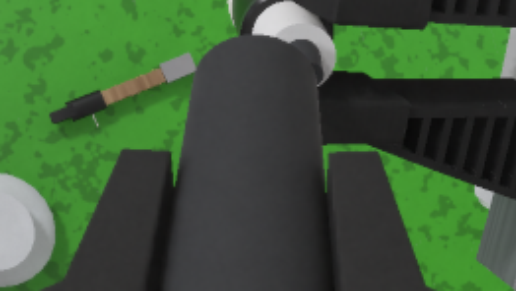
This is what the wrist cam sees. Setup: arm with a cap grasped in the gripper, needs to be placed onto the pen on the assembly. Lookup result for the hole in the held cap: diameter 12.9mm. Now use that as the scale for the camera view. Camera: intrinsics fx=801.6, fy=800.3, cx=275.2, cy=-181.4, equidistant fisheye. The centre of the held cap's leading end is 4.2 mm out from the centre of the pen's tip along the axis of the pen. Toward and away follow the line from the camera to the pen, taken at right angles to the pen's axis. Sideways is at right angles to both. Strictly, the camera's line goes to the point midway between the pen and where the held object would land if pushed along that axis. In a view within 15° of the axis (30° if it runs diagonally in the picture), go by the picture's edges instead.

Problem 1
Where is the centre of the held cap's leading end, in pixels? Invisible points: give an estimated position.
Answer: (255, 86)
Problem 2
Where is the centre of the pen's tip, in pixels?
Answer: (311, 75)
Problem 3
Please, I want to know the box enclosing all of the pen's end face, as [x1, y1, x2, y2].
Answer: [298, 63, 323, 87]
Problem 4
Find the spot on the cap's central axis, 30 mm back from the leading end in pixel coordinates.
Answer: (248, 241)
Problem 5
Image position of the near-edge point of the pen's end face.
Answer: (306, 64)
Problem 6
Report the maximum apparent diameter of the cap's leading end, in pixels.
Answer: 124 px
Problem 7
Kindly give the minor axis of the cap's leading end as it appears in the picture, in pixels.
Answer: 101 px
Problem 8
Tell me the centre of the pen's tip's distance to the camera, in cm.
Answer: 11.3 cm
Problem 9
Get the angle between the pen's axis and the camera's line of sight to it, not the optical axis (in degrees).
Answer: 20°
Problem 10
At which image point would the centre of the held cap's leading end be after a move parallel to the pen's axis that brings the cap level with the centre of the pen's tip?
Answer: (252, 77)
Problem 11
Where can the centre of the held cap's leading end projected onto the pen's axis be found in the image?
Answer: (316, 84)
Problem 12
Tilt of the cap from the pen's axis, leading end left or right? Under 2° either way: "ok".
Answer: right
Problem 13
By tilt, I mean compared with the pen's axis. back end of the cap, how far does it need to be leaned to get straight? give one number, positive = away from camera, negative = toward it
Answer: -11°
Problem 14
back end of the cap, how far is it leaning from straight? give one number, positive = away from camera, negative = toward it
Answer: +11°
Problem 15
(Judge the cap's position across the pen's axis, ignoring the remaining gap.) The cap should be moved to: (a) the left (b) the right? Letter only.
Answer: b
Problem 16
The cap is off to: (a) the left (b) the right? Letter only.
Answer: a
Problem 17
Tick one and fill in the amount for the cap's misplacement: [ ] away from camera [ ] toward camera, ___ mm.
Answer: Toward camera, 3 mm
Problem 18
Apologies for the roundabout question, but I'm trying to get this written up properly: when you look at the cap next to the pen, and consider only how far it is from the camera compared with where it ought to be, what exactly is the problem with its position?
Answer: It's too close to the camera
